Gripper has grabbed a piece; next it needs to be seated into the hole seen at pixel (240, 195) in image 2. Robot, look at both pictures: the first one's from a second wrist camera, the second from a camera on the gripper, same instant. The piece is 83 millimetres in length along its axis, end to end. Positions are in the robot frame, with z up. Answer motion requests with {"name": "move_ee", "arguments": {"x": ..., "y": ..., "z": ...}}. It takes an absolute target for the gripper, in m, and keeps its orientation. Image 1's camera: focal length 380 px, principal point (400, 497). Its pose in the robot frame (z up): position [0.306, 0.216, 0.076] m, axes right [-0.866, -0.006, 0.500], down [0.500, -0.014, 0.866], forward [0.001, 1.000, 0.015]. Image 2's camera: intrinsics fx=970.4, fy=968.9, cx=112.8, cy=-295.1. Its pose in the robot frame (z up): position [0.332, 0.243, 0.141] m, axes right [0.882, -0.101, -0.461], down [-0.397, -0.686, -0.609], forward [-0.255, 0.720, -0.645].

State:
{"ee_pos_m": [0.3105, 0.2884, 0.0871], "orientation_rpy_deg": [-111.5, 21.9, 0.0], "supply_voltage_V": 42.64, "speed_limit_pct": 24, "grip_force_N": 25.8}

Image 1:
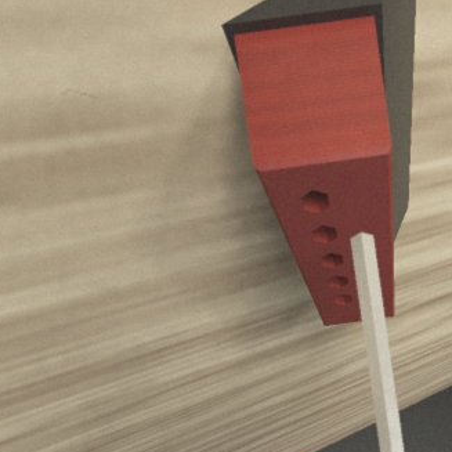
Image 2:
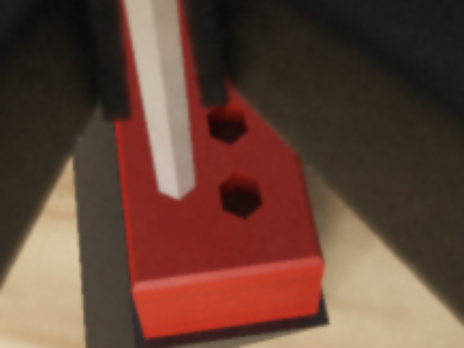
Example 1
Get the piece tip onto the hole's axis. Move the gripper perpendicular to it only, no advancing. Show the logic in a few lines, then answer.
Now at [0.3105, 0.2884, 0.0871]
Move by [0.0068, -0.0001, -0.0028]
x: 0.3105 + 0.0068 = 0.3173
y: 0.2884 - 0.0001 = 0.2883
z: 0.0871 - 0.0028 = 0.0843
So: {"name": "move_ee", "arguments": {"x": 0.3173, "y": 0.2883, "z": 0.0843}}
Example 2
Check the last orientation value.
[-111.5, 21.9, 0.0]
